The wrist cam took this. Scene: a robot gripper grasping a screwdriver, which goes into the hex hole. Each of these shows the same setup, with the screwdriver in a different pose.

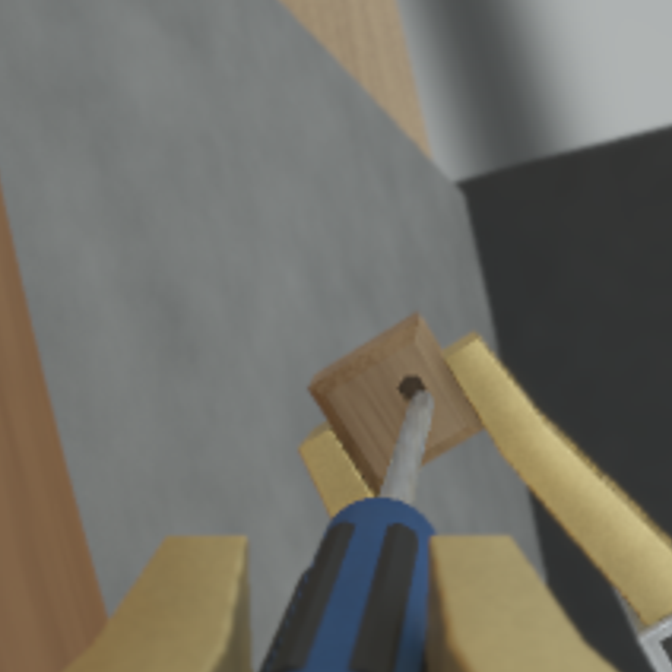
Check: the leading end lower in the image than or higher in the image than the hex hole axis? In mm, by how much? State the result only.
1.7 mm lower
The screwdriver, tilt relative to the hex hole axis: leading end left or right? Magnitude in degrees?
4 degrees right
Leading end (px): (422, 401)

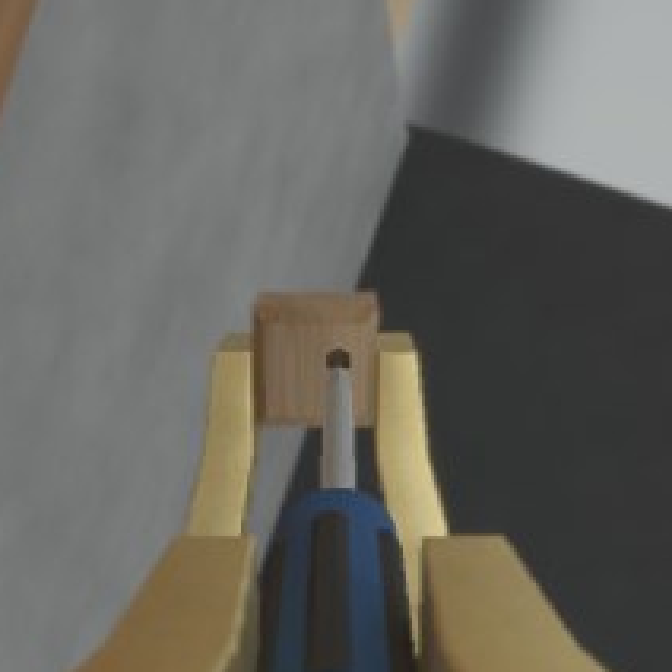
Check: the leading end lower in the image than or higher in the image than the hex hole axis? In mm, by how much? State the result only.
0.0 mm
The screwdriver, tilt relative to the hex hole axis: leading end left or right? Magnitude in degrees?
0 degrees
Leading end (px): (338, 377)

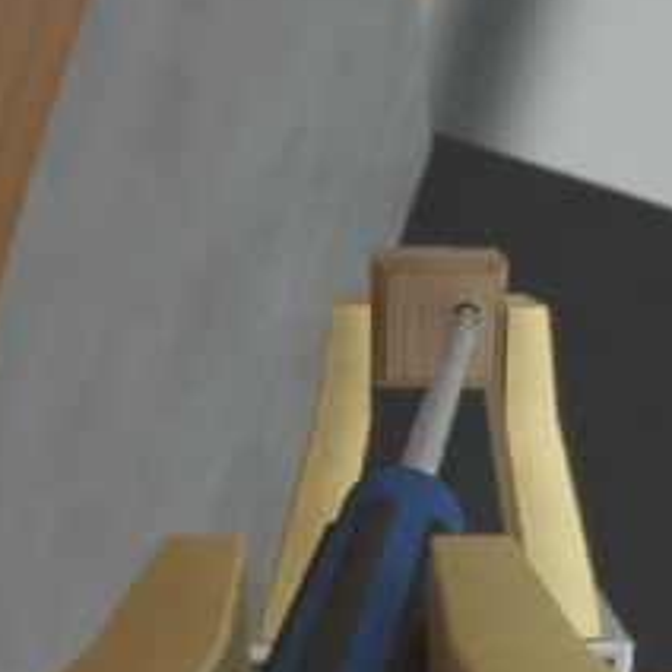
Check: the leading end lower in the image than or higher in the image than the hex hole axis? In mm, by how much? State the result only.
0.1 mm lower
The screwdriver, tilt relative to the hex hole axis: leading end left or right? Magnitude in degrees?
11 degrees right
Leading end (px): (467, 318)

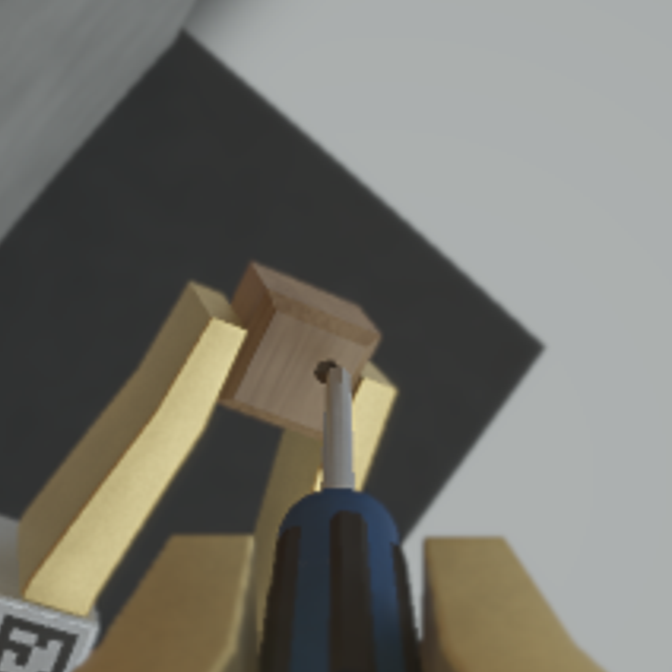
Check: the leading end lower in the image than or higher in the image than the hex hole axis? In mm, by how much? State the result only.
1.0 mm higher
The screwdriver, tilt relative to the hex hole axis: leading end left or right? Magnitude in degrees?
13 degrees right
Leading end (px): (338, 377)

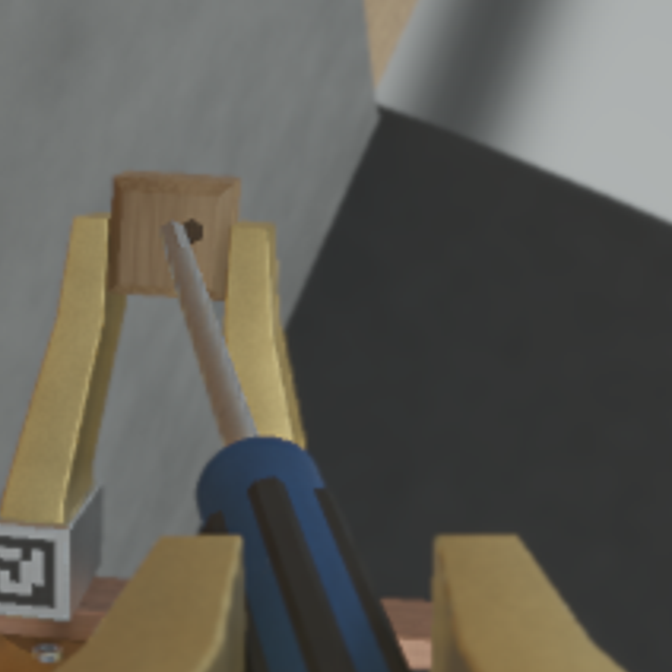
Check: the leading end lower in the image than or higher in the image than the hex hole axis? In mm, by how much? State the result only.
2.9 mm higher
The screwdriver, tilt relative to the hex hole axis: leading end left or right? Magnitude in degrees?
14 degrees left
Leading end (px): (171, 231)

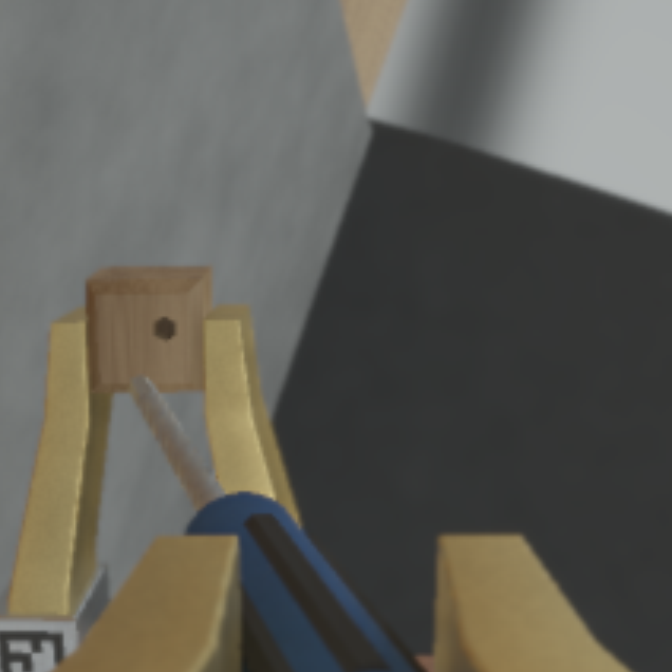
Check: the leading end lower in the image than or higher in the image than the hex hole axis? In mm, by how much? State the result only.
3.3 mm lower
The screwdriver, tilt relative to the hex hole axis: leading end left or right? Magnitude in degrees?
18 degrees left
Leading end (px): (140, 386)
